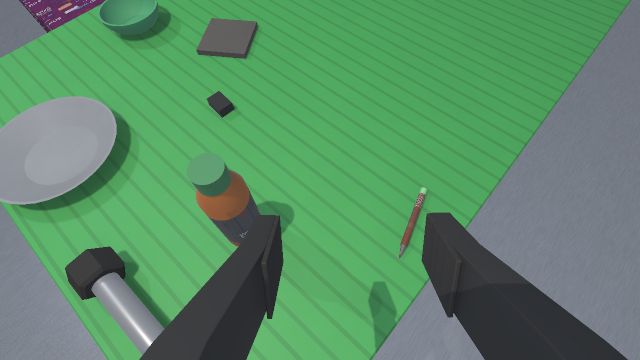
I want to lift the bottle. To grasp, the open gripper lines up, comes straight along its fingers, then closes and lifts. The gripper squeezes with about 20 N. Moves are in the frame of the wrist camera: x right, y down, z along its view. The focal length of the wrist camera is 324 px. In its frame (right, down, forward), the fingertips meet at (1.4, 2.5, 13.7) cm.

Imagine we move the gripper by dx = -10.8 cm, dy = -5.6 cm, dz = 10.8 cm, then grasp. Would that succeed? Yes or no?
No

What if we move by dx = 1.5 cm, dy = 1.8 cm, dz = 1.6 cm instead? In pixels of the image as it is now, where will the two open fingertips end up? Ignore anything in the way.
(316, 270) and (444, 269)

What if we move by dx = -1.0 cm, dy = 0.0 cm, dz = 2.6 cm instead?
(267, 229) and (387, 228)

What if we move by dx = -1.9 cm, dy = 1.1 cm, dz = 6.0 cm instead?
(261, 239) and (360, 238)

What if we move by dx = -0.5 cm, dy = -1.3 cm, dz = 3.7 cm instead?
(281, 202) and (393, 200)
